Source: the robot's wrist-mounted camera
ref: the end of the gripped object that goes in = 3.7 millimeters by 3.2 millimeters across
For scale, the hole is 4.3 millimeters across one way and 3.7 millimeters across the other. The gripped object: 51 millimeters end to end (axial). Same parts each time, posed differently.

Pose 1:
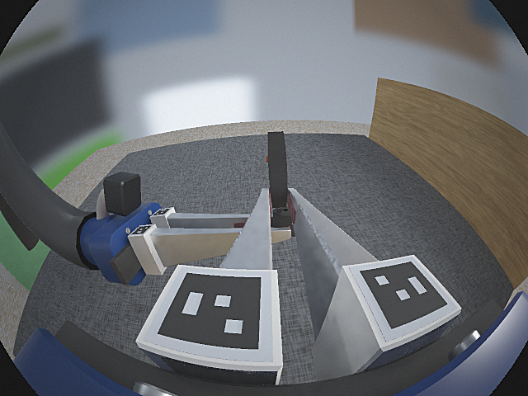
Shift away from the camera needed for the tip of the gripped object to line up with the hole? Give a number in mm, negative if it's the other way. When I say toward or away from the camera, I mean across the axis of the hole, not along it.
+4.1
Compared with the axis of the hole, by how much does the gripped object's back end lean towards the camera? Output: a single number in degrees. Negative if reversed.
+1
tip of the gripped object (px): (279, 212)
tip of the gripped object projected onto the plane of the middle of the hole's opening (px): (279, 212)

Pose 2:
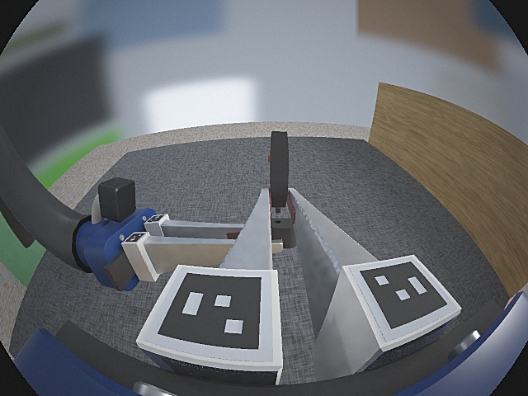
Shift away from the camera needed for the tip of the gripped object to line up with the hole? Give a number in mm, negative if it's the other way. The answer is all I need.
0.0
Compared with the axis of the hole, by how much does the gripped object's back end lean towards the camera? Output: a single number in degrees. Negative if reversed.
0
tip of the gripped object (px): (278, 212)
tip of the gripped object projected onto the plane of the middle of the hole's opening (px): (277, 221)

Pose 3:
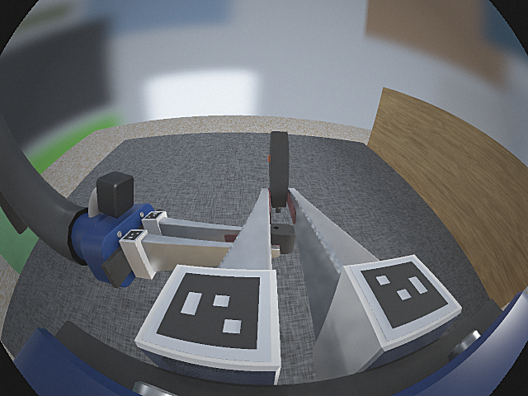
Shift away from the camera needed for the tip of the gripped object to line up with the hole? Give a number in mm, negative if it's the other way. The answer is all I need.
0.0
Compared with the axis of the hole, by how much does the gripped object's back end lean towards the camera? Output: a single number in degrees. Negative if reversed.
-1
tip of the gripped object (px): (277, 212)
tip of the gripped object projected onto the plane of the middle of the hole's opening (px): (276, 227)

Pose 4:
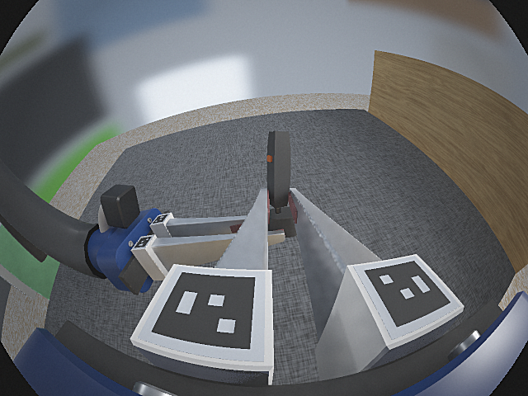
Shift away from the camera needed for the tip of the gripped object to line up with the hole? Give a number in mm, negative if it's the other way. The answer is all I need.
+3.5
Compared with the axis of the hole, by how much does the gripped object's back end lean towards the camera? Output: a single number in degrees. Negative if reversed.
-8
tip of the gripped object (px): (277, 212)
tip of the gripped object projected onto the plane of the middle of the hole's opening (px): (278, 214)

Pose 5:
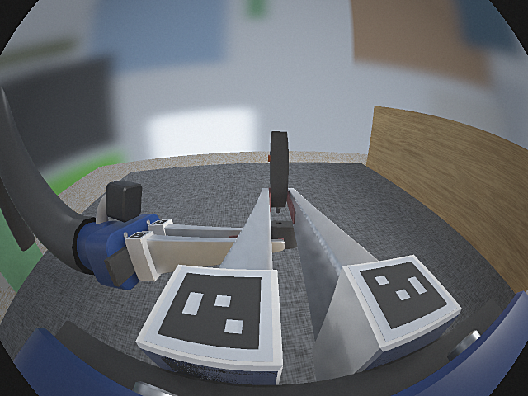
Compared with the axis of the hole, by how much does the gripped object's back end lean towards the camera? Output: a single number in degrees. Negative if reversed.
+9
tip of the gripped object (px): (278, 212)
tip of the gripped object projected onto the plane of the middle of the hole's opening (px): (277, 225)

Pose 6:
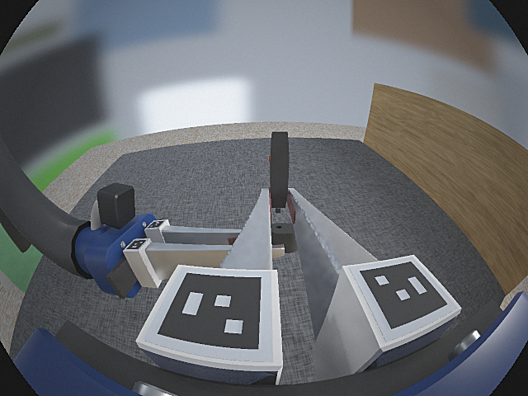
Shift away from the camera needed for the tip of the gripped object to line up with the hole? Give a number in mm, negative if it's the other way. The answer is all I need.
+0.5
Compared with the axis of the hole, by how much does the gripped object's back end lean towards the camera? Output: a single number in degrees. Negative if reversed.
+1
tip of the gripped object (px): (277, 212)
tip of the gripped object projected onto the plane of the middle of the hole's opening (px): (277, 227)

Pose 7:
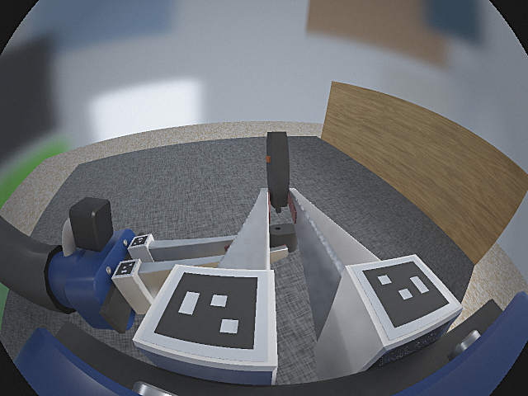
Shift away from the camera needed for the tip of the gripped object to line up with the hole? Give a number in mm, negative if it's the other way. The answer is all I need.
-0.1
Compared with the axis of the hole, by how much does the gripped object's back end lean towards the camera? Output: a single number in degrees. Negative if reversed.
+1
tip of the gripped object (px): (278, 212)
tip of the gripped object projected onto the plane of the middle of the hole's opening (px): (278, 228)
